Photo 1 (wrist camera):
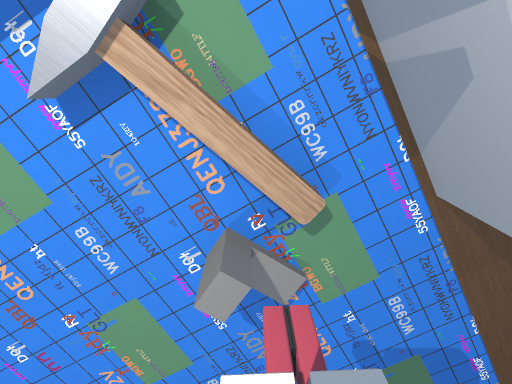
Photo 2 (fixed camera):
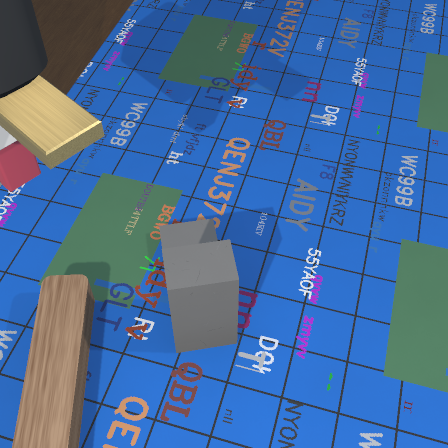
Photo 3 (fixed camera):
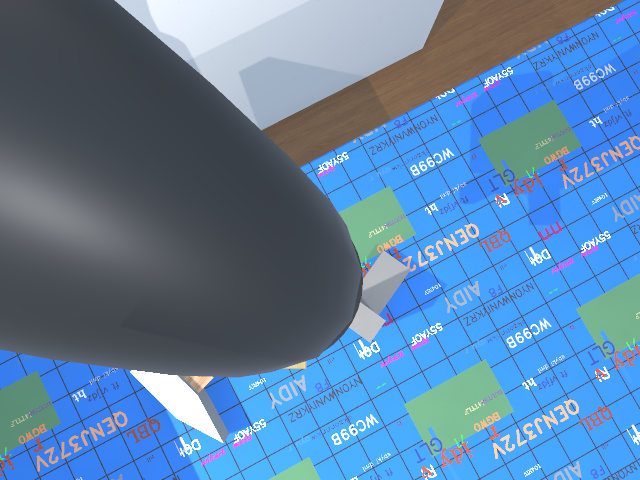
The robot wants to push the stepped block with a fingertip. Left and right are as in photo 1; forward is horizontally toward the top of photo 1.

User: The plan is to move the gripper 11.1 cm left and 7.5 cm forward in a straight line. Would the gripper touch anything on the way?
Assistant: No.
